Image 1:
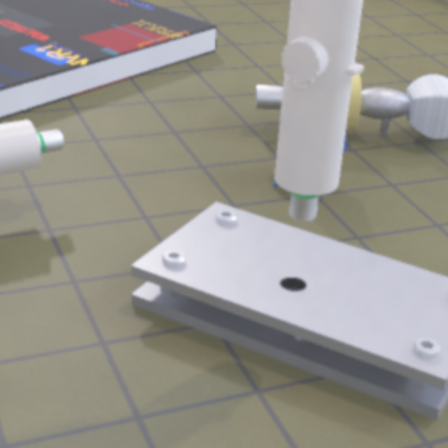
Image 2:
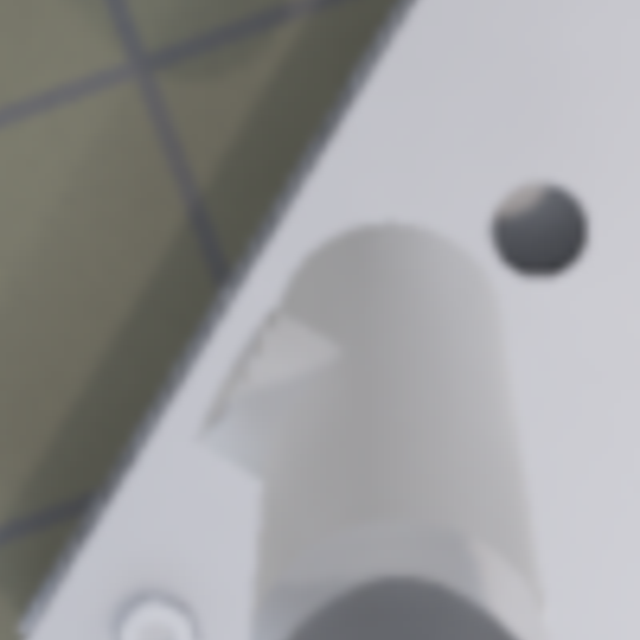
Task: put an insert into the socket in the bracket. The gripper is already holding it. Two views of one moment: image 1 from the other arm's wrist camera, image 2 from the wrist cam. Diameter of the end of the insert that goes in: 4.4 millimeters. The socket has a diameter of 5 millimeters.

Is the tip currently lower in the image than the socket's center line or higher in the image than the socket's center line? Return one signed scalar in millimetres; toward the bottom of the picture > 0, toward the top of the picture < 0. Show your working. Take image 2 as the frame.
Tip at [388, 301], socket at [539, 230]
Gap along the axis ≈ 18.5 mm
Pushed straight in, it lands at [385, 215]
Its miss has a component of 16.3 px toward the top of the picture
Scale that way ≈ 19.54 px/mm
Offset = 16.3 / 19.54 = 0.8 mm
So: -0.8
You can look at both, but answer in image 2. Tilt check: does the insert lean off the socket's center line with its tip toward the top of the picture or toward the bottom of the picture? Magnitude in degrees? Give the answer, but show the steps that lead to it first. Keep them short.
Tip at [388, 301]
30 mm back along its center line: [393, 483]
If it were straight, that would be at [393, 483]
The difference has a component of 0.0 px toward the top of the picture
At about 25.02 px/mm, that's 0.0 / 25.02 = 0.0 mm
Its back end leans asin(0.0 / 30) = 0° that way
So: 0°
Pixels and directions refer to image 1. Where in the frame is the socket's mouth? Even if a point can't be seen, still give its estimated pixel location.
[293, 284]
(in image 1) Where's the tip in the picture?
[302, 214]
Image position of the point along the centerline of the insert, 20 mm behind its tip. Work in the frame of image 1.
[315, 99]
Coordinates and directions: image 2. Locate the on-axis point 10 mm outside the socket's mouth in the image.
[548, 276]
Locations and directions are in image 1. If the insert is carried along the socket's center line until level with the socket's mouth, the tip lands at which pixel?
[292, 307]
